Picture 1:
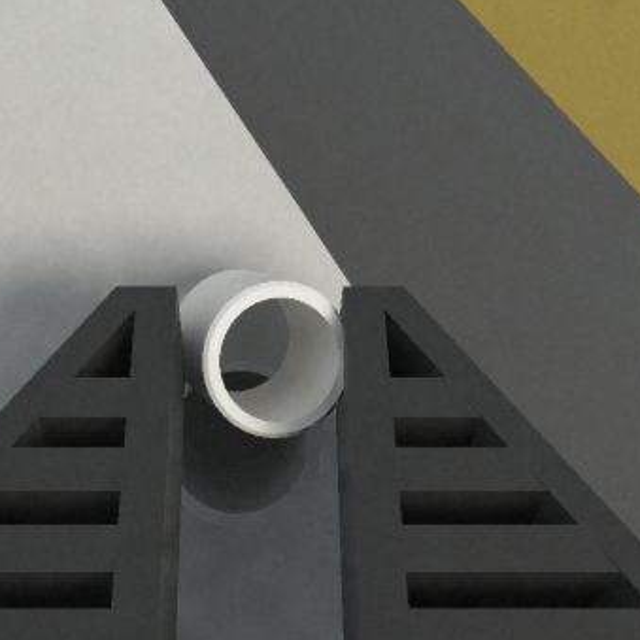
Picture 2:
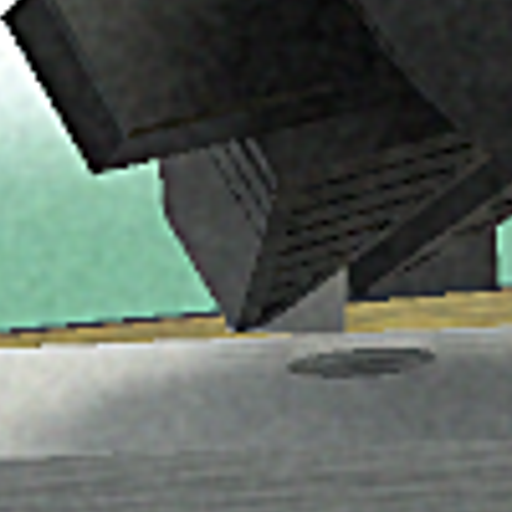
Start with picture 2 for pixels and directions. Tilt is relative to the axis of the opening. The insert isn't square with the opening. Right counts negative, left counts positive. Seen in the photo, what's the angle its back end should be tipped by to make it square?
6°
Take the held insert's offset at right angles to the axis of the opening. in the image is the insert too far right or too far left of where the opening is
too far left
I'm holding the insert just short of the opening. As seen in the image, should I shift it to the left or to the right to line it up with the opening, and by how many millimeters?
To the right, 7.3 mm
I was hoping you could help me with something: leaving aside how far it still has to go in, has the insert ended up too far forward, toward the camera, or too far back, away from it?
back
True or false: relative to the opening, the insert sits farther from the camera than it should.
True
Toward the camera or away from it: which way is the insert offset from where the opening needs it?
Away
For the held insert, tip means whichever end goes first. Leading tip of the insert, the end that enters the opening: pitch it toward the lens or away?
Away
